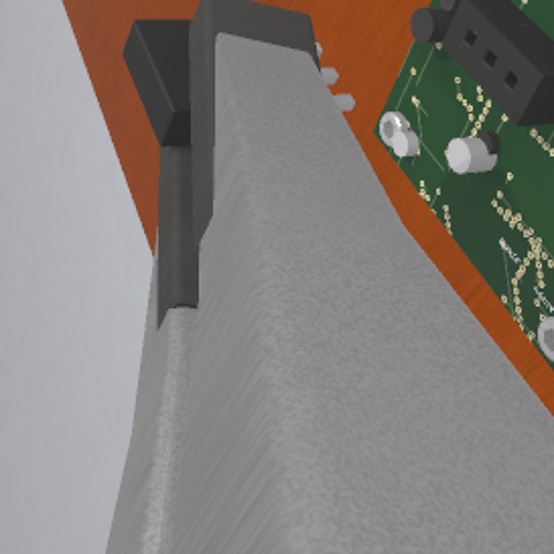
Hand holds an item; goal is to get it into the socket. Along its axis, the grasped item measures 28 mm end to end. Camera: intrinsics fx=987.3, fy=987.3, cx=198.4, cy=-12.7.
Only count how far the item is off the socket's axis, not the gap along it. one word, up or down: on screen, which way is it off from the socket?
down
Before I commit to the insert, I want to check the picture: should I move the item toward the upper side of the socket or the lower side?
Move it toward the upper side in the picture.
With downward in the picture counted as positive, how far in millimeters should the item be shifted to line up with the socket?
-1.5 mm
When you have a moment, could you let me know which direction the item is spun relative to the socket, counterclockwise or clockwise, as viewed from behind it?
Clockwise
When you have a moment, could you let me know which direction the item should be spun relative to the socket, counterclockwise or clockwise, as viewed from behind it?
Counterclockwise
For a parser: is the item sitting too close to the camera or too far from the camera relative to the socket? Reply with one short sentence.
It is too far from the camera.
